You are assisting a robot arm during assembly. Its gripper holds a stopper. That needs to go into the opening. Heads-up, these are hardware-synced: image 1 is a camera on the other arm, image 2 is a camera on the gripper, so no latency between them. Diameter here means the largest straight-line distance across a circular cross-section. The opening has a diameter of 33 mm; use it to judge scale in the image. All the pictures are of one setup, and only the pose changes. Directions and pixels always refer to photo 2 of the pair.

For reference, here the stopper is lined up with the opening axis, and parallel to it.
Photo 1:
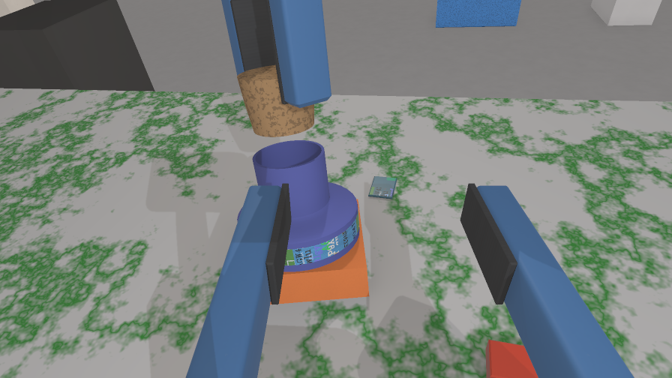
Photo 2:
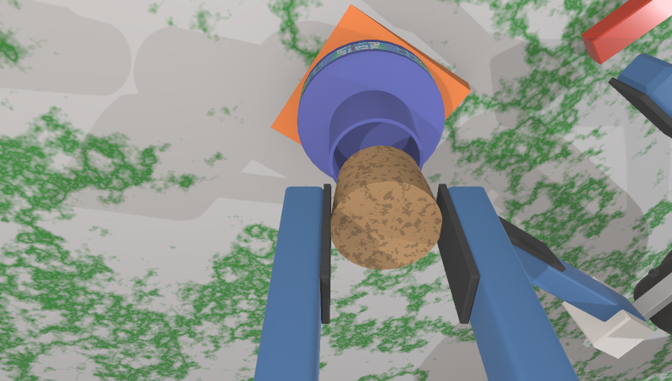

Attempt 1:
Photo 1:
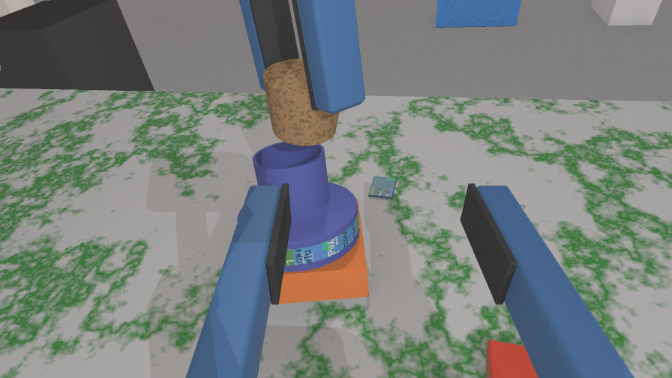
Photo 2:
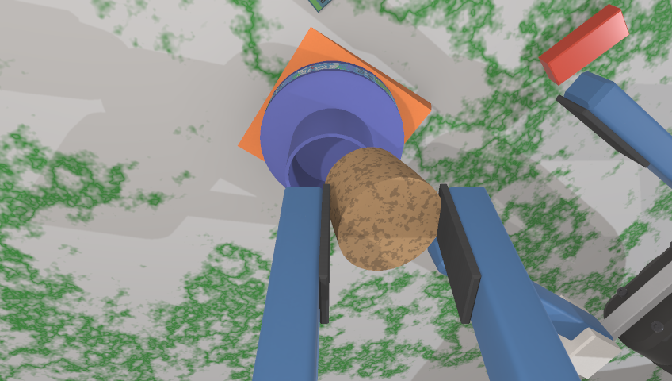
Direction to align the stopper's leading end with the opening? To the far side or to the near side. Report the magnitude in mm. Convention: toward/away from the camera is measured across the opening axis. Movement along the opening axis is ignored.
Far side, 4.1 mm
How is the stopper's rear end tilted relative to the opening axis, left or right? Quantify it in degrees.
Right, 15.6 degrees
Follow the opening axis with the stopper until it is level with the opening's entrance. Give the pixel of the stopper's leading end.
(362, 165)
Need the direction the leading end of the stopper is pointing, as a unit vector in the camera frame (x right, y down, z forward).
[-0.27, -0.50, 0.82]
